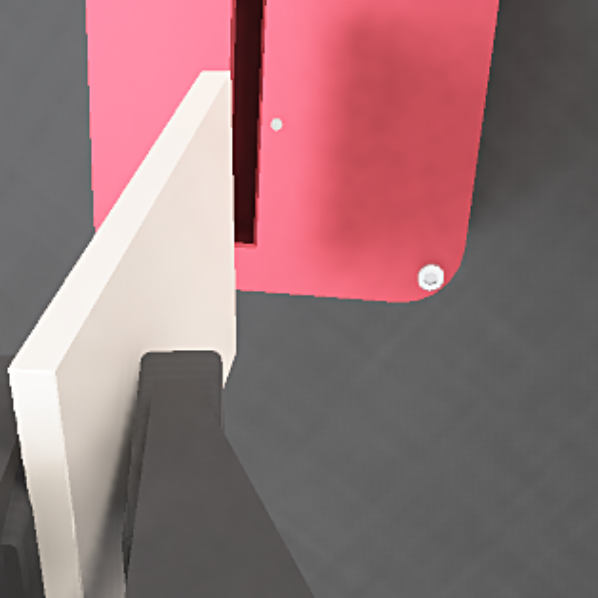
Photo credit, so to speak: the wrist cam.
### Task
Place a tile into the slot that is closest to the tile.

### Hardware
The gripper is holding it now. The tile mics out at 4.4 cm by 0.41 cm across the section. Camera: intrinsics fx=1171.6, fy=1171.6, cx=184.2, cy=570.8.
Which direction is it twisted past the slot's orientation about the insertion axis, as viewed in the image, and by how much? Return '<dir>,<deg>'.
counterclockwise,2
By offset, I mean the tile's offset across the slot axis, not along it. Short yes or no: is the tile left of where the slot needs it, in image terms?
No
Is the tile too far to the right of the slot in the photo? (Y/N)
Y
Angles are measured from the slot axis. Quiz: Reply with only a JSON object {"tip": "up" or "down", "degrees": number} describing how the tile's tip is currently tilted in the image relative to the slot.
{"tip": "up", "degrees": 6}
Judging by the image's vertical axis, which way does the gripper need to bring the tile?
Up
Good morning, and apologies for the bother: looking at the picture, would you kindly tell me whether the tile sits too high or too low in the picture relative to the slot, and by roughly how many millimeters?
Too low, by 6 mm
